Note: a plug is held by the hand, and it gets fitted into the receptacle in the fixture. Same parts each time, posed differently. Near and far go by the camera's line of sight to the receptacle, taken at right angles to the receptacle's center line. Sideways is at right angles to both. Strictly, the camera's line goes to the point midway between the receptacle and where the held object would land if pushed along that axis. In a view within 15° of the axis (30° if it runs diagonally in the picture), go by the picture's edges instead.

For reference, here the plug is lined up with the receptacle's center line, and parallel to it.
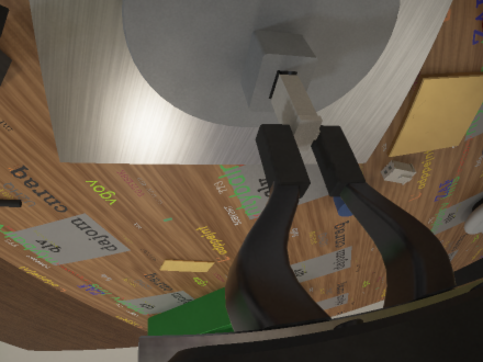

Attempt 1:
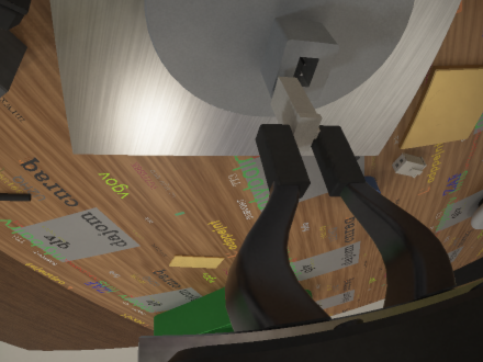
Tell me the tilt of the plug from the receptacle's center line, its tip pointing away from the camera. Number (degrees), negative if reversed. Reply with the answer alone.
3.6
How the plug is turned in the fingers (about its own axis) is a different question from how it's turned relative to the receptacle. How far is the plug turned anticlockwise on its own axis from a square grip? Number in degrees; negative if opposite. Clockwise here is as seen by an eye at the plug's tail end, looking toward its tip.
0.0
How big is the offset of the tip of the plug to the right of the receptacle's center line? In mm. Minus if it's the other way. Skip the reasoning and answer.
-9
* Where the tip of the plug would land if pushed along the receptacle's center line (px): (281, 86)

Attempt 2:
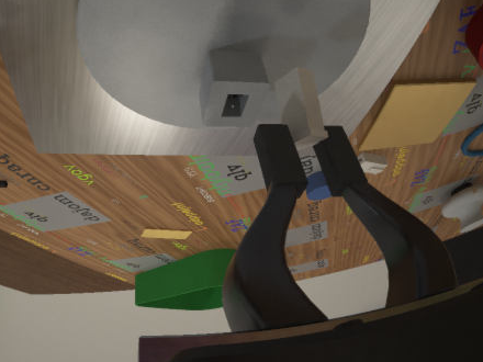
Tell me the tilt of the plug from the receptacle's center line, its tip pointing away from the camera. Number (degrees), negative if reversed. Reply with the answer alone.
-13.9
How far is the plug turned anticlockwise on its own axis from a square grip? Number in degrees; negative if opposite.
-17.9
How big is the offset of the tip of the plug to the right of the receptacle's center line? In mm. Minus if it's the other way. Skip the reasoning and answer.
22
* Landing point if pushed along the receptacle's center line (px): (291, 72)

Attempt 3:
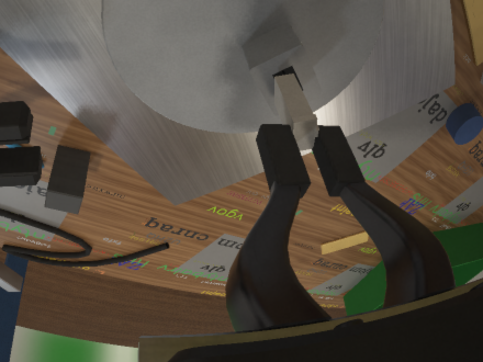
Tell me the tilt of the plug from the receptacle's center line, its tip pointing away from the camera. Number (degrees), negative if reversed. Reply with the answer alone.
-1.6
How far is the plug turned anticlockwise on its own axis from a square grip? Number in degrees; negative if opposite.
15.4
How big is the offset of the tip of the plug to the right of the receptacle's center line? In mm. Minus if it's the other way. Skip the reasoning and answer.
-2
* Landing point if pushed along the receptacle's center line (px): (282, 85)

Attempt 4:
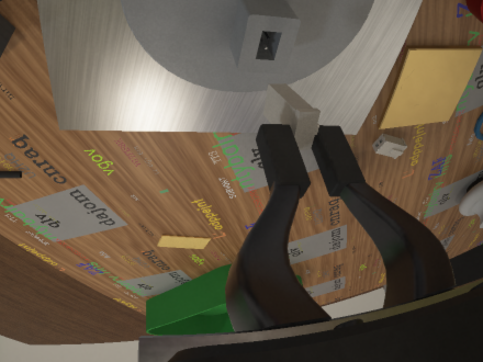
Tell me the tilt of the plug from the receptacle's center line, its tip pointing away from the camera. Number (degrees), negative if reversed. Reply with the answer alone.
10.1
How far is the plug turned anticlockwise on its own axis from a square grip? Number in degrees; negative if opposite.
1.0
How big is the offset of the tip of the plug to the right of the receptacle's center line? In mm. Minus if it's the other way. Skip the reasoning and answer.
-6
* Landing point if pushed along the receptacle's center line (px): (261, 68)

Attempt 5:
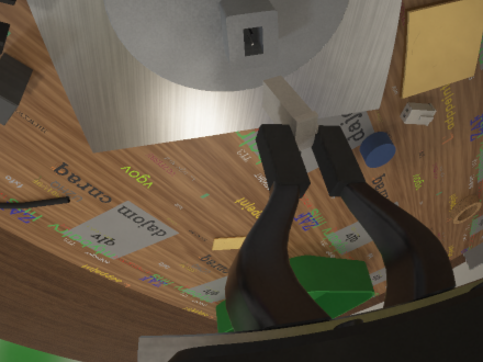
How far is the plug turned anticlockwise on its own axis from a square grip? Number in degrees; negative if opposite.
13.4
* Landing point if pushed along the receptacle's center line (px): (254, 52)
